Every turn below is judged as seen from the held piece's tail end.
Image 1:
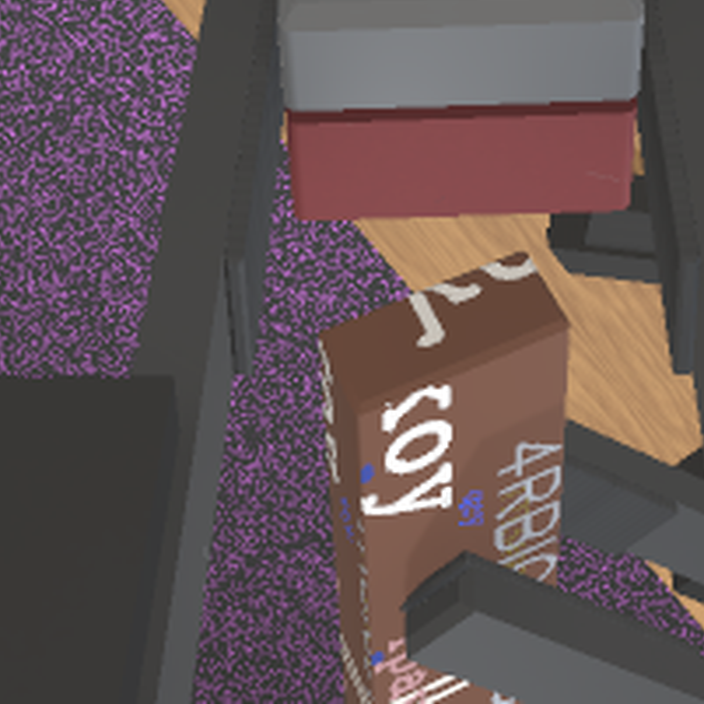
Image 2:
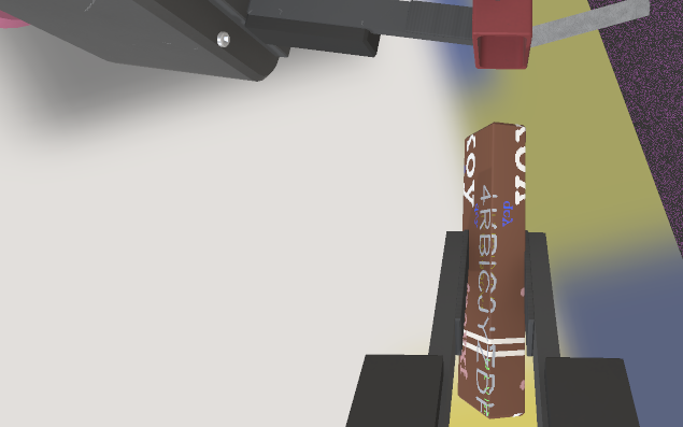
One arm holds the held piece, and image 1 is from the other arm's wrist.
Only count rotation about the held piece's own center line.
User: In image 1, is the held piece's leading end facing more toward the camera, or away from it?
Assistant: Toward

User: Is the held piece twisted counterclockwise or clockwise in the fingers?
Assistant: Clockwise
